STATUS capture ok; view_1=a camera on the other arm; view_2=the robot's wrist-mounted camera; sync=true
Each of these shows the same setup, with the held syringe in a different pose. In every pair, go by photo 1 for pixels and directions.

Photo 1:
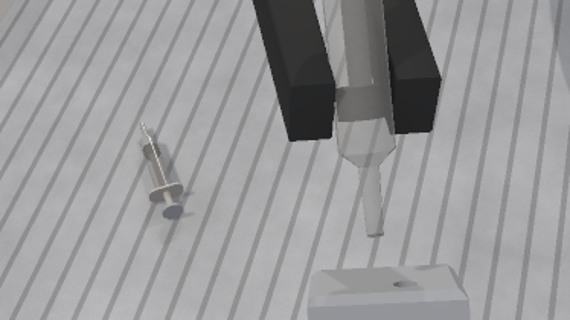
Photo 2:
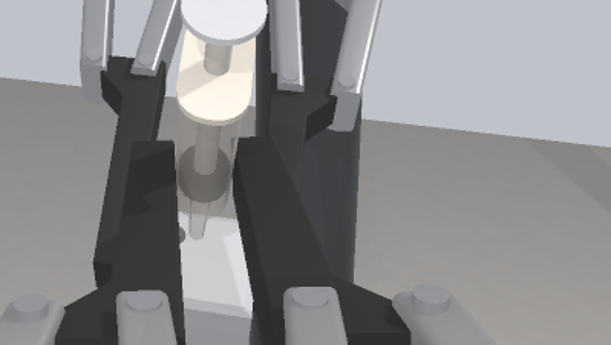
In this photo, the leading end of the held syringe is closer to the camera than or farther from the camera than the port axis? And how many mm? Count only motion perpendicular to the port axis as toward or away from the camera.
3.0 mm farther
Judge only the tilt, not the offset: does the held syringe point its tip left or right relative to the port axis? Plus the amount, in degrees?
3° right
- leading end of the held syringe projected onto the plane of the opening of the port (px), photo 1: [377, 281]

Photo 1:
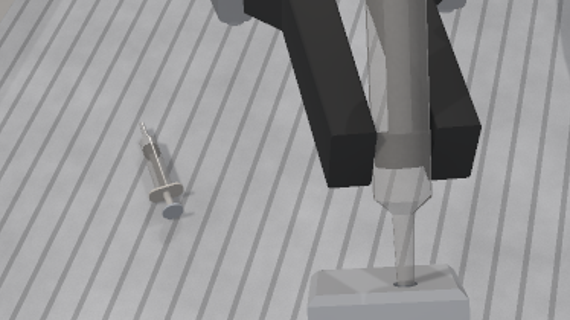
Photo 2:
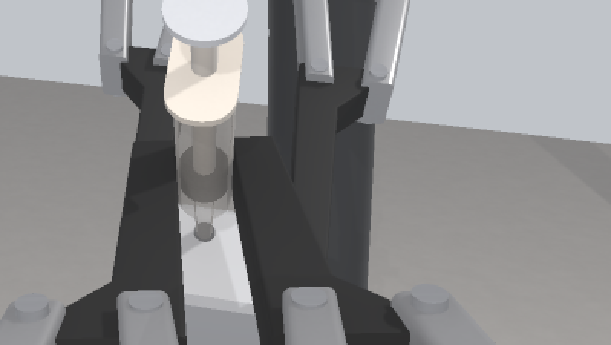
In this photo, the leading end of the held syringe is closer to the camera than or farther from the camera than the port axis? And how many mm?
0.2 mm farther
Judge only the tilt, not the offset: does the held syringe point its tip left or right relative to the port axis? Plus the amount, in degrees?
0°
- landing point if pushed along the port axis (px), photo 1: [405, 283]

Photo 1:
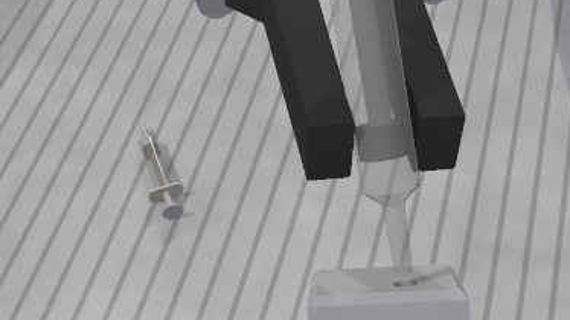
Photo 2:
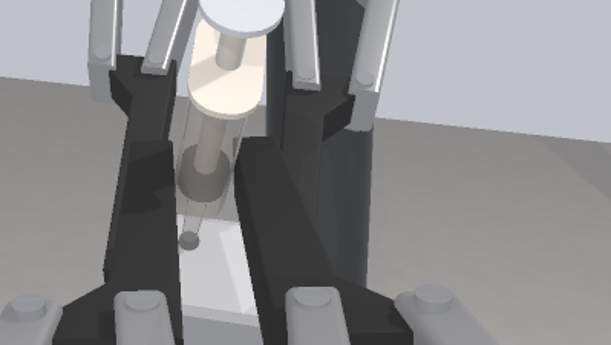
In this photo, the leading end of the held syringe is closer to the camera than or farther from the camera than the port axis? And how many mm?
0.1 mm closer
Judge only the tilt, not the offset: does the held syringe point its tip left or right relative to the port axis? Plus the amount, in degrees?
6° right
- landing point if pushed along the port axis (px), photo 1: [404, 284]
